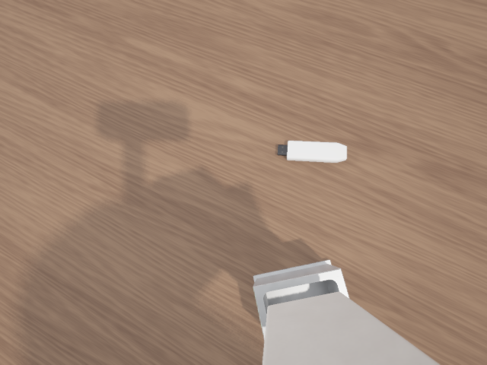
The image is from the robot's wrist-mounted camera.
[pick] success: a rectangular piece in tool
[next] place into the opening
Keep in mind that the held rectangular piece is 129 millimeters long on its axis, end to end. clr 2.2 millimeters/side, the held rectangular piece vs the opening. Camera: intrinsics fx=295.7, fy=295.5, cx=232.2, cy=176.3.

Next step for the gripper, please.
It's lined up and straight, so slide it straight in.

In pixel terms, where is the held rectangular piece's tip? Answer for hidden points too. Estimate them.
(309, 322)

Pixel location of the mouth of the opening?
(304, 311)

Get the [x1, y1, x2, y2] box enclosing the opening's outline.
[261, 278, 350, 346]

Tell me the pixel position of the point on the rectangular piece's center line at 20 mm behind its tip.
(315, 336)

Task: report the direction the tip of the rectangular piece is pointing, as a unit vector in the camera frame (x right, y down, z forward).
[0.13, 0.22, 0.97]

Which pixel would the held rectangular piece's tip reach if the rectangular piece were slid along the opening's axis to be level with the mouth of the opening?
(305, 313)

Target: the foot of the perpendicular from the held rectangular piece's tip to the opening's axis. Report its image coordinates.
(309, 320)

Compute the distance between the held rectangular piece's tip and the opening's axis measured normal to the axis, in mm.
1.0

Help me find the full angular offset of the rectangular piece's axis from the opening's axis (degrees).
0.2
